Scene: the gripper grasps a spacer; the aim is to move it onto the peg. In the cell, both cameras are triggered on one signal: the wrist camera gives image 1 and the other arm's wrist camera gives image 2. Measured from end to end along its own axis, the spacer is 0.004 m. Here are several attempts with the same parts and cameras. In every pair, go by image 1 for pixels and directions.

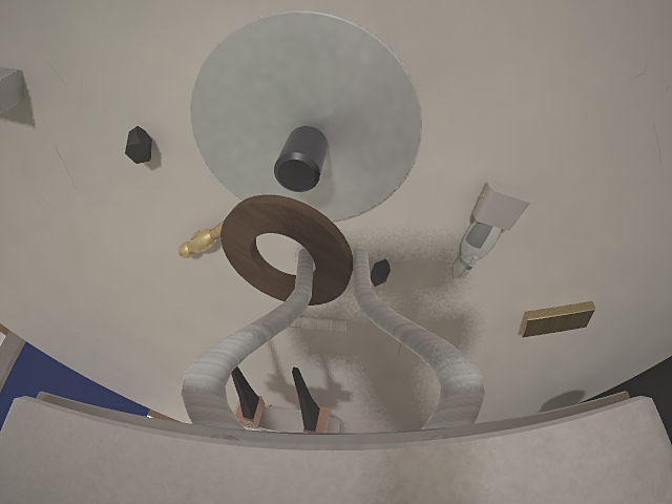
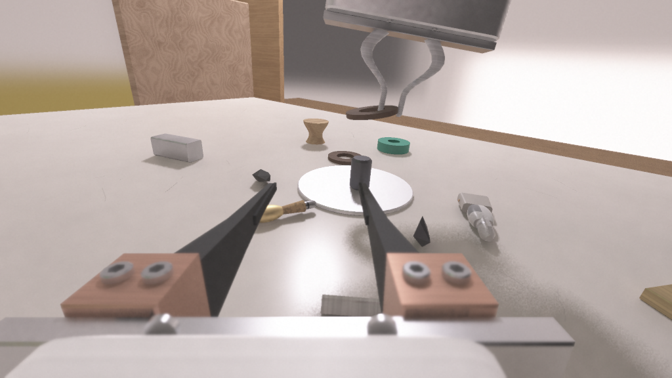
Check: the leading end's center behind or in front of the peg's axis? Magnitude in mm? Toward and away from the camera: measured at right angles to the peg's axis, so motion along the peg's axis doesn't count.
1 mm behind
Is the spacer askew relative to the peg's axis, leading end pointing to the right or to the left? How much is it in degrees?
9.5° right
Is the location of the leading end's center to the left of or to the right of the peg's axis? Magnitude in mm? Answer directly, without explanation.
6 mm right
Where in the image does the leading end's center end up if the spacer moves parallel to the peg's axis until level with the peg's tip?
(307, 182)

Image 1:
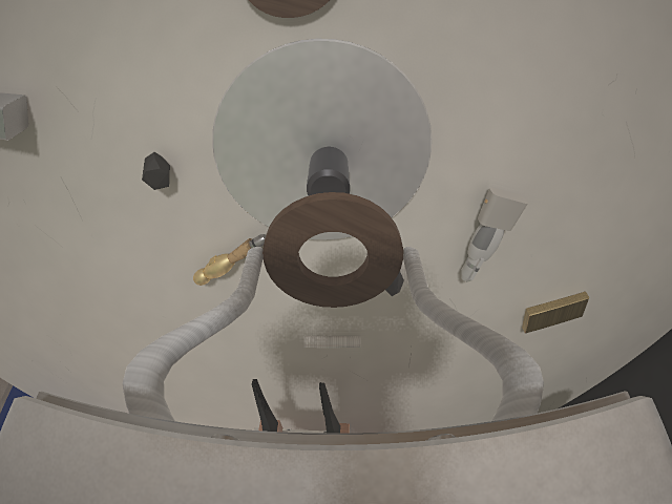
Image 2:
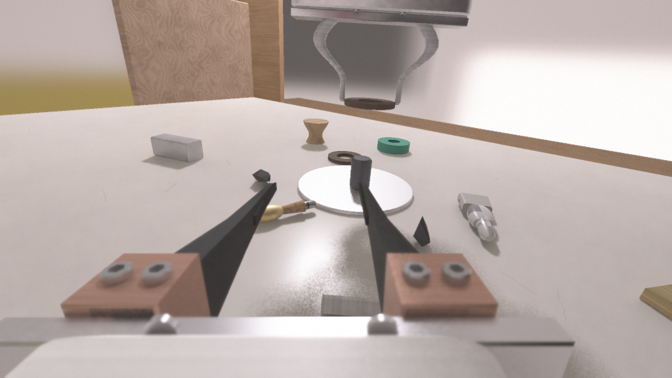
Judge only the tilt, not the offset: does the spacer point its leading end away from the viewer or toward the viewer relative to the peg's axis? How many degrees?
0.0°
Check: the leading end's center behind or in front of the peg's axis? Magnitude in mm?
4 mm in front
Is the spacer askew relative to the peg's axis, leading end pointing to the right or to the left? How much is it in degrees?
0.0°
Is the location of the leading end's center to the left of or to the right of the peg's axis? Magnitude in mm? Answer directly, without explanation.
2 mm right
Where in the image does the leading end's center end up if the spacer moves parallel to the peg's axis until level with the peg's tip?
(333, 182)

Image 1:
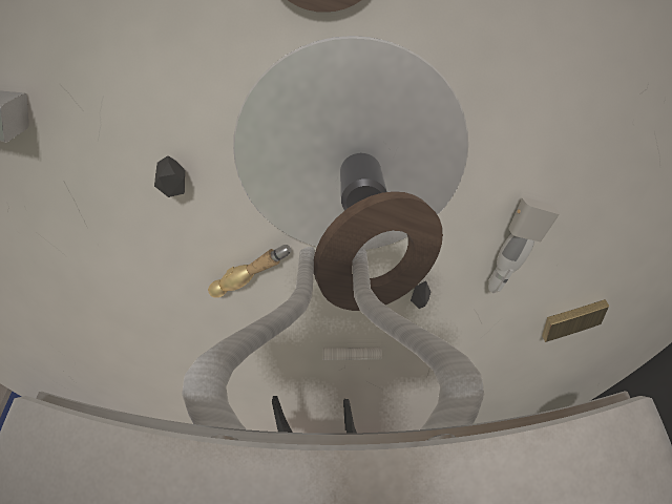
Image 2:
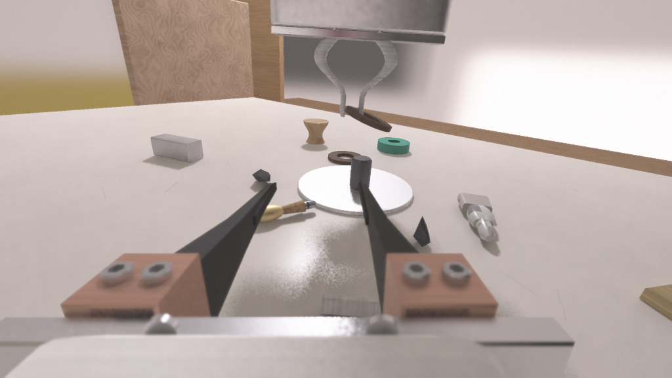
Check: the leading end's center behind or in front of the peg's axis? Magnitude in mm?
2 mm in front
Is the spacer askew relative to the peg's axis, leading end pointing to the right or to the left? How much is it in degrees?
19.7° left
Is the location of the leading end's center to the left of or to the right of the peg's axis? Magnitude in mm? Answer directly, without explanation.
2 mm right
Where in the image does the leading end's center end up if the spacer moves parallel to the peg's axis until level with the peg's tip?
(369, 198)

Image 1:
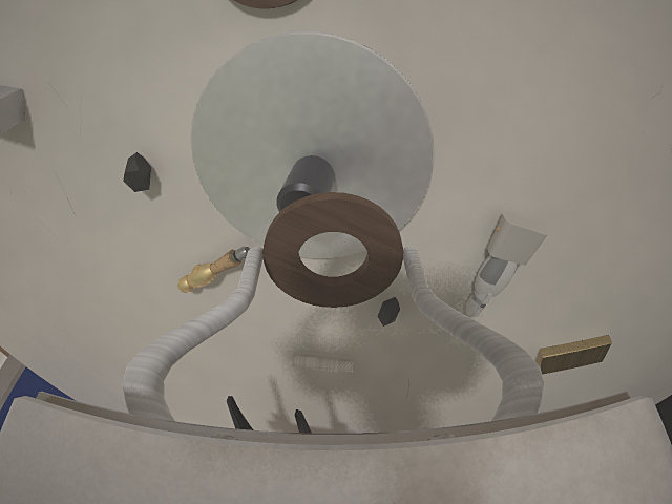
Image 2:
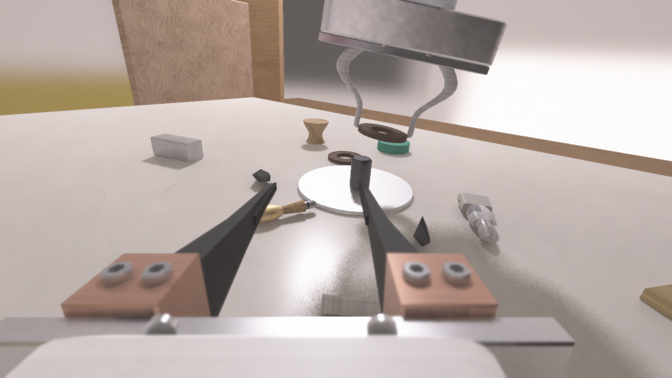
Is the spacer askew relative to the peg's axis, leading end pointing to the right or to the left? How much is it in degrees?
7.3° left
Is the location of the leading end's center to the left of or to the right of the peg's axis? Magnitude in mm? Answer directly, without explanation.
16 mm right
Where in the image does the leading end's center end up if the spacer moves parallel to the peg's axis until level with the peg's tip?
(341, 213)

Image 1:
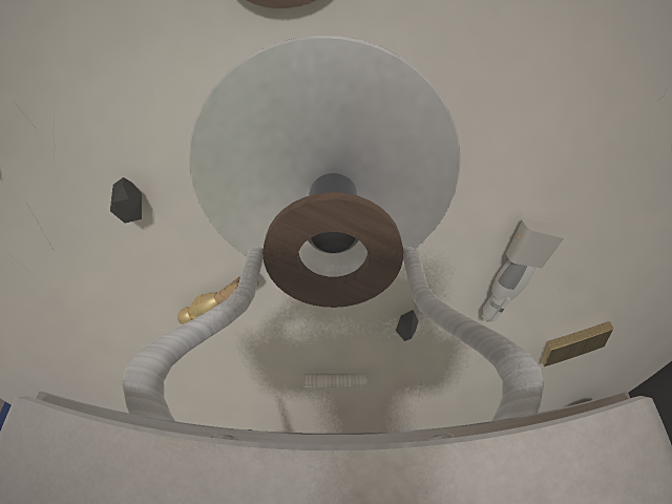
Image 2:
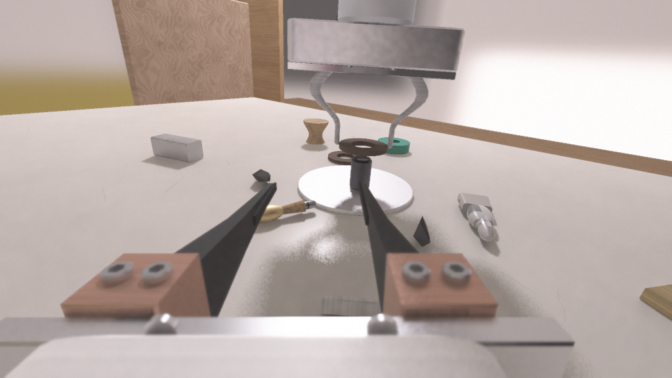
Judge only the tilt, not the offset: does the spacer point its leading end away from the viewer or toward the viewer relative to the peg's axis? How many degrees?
0.0°
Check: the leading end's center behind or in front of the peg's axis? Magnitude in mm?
0 mm
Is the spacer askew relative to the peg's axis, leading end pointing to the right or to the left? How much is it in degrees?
0.0°
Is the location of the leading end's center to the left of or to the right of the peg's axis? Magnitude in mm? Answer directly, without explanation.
0 mm
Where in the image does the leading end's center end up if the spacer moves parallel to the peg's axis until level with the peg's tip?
(333, 235)

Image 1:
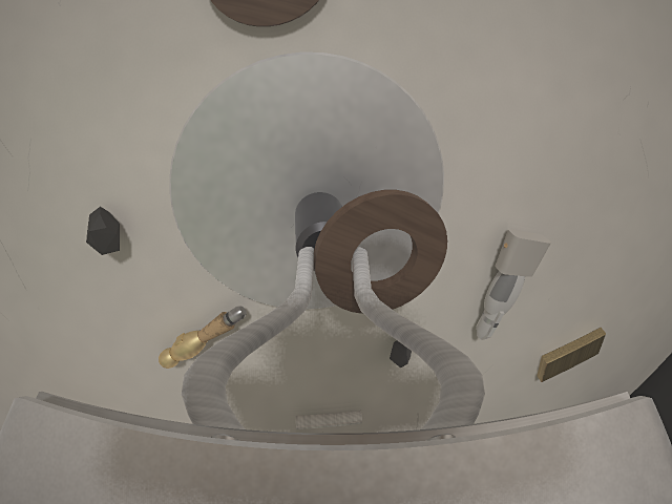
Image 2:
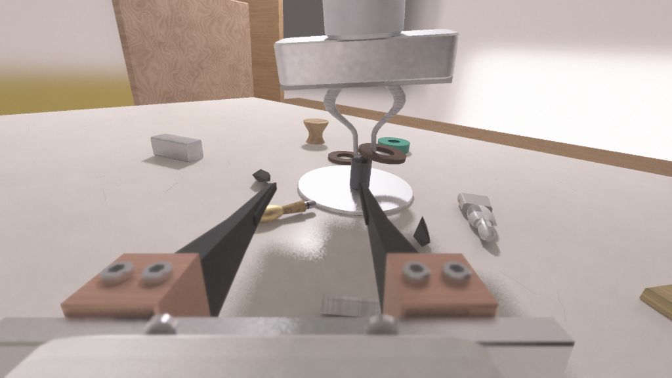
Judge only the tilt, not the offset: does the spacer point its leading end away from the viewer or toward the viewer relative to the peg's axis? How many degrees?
2.6° toward
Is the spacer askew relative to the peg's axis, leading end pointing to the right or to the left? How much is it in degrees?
5.7° left
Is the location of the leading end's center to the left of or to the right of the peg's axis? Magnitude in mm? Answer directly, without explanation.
17 mm right
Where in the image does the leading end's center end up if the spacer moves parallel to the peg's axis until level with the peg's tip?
(378, 247)
